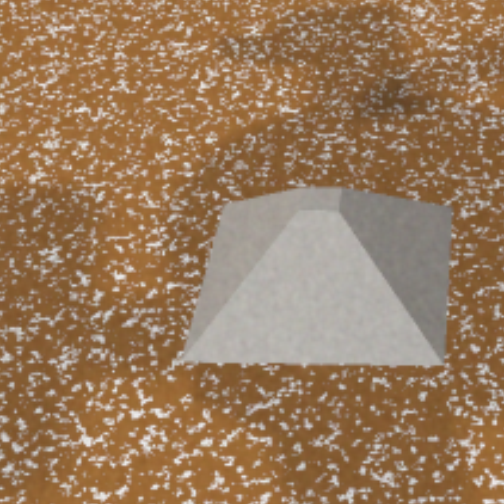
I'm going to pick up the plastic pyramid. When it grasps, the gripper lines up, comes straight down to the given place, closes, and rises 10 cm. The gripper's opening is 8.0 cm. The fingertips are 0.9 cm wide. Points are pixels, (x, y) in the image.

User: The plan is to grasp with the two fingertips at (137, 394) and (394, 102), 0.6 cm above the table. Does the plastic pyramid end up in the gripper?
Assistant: No
